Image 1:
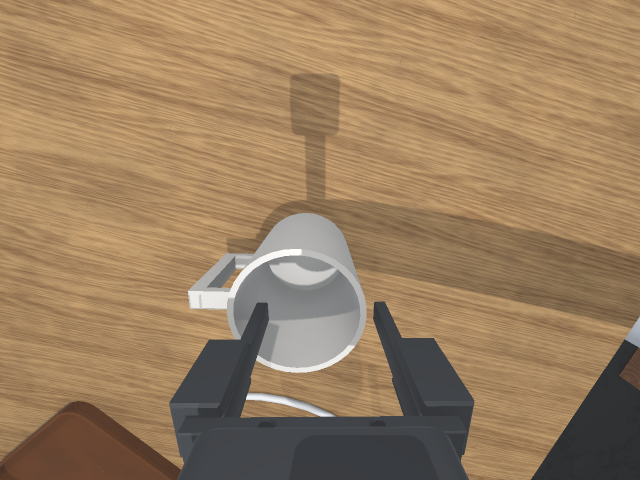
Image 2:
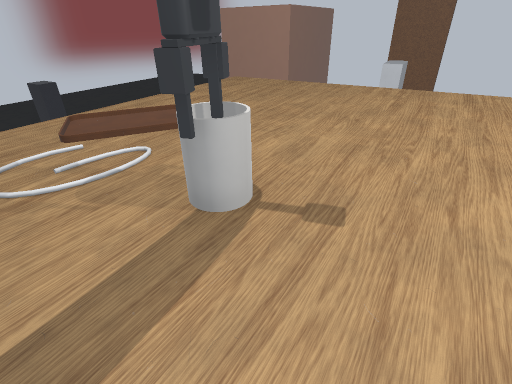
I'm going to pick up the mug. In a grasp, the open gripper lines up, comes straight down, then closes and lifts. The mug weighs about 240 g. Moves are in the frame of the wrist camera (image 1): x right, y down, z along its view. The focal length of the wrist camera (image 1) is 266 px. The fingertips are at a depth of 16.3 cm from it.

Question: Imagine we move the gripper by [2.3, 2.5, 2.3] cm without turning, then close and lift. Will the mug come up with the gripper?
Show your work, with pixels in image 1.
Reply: Open fingertips: [307, 337] and [398, 336]
Their height above the table: 7.2 cm
Way in: a finger hits the mug at [303, 371].
Answer: No
